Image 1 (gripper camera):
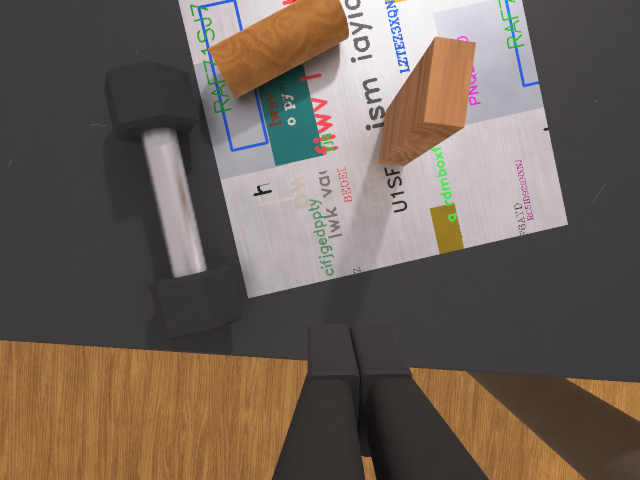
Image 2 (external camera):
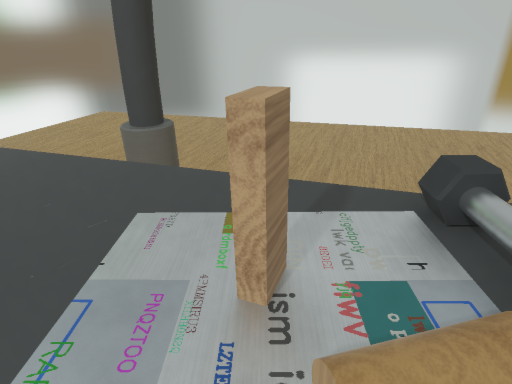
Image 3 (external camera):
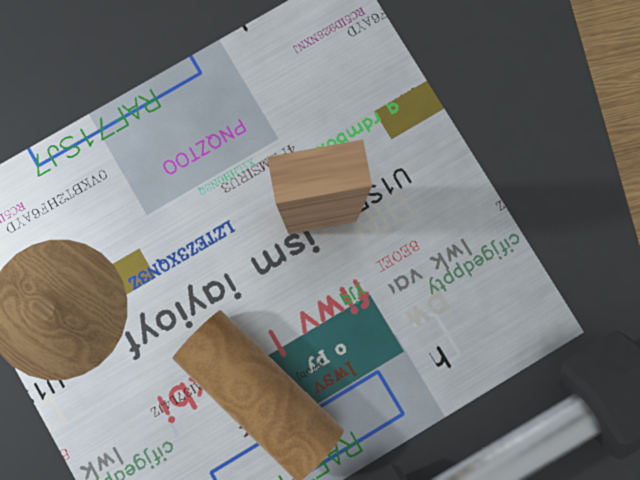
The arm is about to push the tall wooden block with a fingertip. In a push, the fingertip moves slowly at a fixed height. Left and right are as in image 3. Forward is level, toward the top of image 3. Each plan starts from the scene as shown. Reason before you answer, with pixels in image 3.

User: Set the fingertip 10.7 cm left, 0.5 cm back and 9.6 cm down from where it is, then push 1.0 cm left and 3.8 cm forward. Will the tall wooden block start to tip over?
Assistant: Center of mass: [319, 195]
Path: [337, 240] to [312, 148]
The push is 11.7 cm up, and the edge of the base is 1.0 cm past the center of mass.
Tipping takes table friction over about 0.1, and most tables have more.
Answer: Yes.

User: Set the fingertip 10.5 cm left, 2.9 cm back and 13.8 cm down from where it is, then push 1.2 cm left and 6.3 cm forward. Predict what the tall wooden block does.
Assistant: Center of mass: [319, 195]
Path: [339, 299] to [314, 167]
The push is 7.4 cm up, and the edge of the base is 1.0 cm past the center of mass.
Tipping takes table friction over about 0.1, and most tables have more.
Answer: It starts to tip over.
